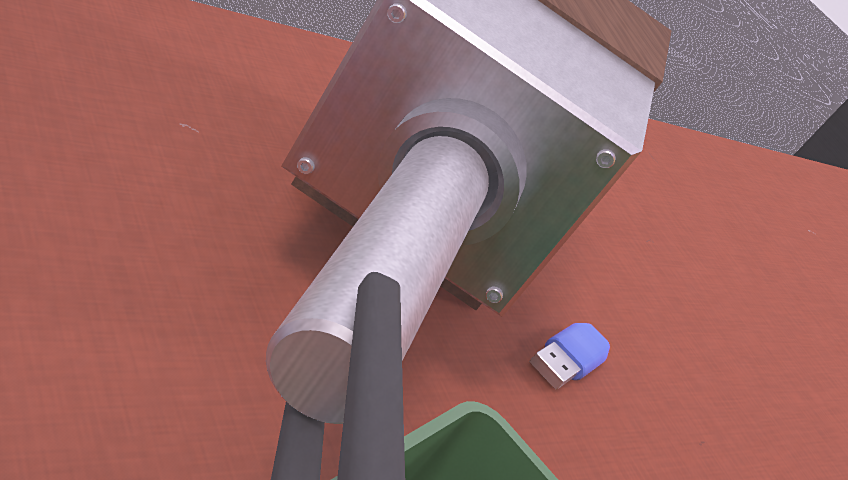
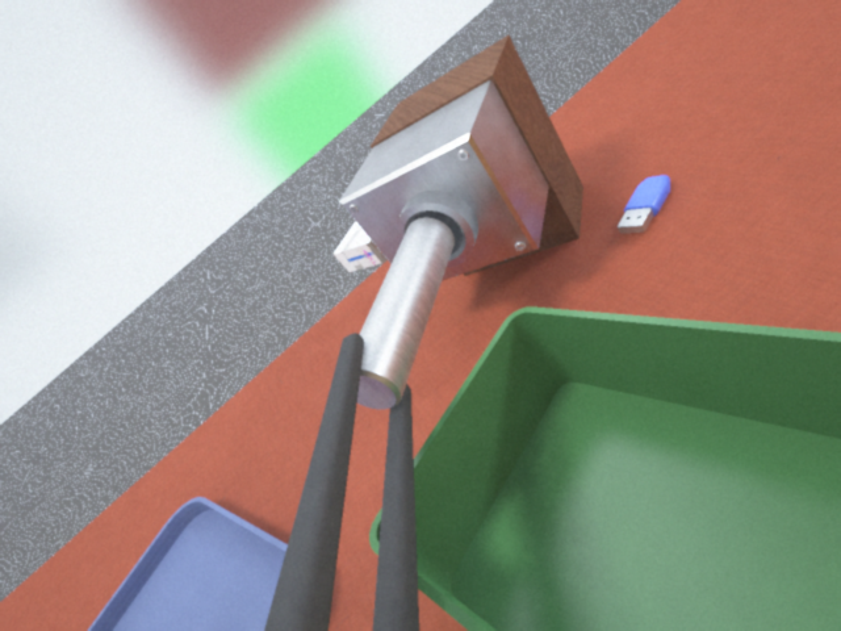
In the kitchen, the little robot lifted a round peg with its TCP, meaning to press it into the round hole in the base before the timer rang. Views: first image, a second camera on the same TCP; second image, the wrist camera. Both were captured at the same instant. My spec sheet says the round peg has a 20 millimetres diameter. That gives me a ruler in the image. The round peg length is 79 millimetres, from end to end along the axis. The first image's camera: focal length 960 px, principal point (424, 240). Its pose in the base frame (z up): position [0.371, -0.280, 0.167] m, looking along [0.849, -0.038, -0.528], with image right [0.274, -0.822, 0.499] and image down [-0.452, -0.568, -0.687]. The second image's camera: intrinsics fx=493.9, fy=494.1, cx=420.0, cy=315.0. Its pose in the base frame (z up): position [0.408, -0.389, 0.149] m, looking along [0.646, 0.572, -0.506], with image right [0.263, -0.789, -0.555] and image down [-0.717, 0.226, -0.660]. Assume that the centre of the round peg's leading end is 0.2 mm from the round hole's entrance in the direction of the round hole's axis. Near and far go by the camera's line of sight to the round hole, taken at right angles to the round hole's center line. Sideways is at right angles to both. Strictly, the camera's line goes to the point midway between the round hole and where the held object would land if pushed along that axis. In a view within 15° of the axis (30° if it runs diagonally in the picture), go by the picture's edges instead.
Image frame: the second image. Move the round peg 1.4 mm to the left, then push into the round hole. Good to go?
No. That move goes the wrong way. Shift the round peg 1.4 mm to the right. Then guide it straight in.
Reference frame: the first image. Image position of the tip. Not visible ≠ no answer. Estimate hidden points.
(446, 175)
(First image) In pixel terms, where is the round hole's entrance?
(447, 181)
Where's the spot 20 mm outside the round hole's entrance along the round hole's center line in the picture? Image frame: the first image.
(423, 219)
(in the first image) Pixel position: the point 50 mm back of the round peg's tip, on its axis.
(378, 285)
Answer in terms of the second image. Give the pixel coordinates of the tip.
(431, 236)
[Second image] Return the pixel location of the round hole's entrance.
(434, 237)
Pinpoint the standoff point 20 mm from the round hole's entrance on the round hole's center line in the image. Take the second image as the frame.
(422, 269)
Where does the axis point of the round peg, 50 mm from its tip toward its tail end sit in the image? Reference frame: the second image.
(395, 324)
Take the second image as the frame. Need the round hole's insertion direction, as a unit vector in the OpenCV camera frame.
[0.26, -0.71, 0.65]
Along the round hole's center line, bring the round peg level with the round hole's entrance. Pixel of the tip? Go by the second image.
(431, 235)
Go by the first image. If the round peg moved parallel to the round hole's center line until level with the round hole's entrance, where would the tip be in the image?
(446, 175)
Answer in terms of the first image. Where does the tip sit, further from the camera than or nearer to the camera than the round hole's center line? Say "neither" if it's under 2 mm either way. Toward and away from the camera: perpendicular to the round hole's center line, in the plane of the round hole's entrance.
neither
